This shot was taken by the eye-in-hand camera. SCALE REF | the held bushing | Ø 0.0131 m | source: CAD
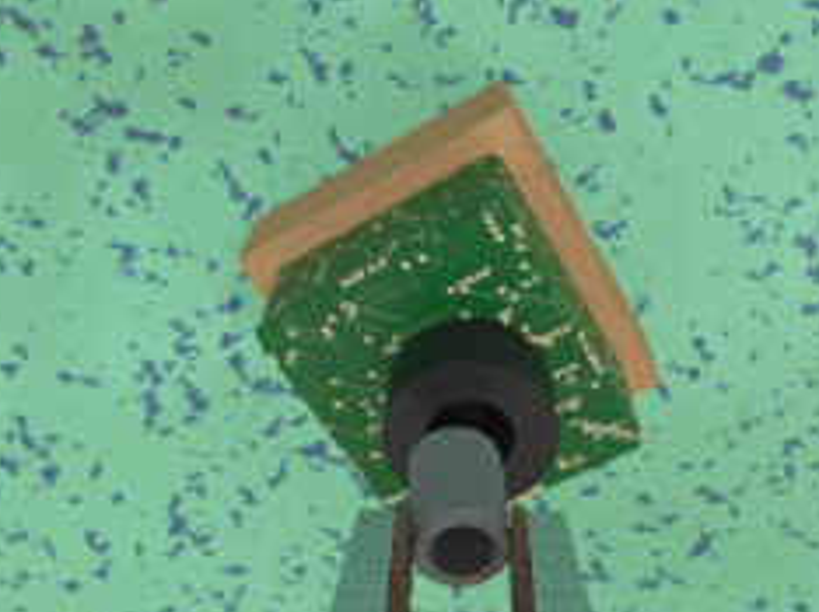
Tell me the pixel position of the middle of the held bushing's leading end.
x=454, y=464

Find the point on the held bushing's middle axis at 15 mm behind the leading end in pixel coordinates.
x=460, y=534

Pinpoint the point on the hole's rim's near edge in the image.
x=470, y=399

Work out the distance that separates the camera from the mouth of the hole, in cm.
15.8 cm

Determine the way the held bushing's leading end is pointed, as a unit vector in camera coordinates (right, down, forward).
[-0.05, -0.49, 0.87]

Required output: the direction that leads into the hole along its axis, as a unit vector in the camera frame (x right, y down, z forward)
[0.01, -0.47, 0.88]

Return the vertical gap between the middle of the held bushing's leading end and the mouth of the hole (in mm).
10 mm

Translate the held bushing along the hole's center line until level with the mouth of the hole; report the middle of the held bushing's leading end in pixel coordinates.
x=455, y=426

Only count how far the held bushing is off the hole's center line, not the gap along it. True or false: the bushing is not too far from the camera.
True

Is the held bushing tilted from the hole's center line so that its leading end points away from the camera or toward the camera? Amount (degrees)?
toward, 1 deg
